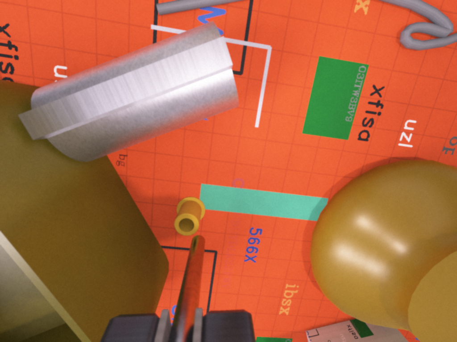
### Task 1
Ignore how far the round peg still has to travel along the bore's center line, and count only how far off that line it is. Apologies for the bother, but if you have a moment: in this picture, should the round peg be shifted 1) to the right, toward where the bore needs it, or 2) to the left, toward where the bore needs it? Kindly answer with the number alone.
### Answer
2
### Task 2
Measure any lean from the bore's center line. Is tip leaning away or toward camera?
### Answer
away
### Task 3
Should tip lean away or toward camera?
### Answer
toward
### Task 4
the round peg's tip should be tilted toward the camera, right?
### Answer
yes
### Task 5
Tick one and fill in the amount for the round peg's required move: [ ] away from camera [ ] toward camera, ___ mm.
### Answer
Toward camera, 5.7 mm
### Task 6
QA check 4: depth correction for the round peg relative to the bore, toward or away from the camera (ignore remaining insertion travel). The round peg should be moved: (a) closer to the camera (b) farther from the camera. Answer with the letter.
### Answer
a
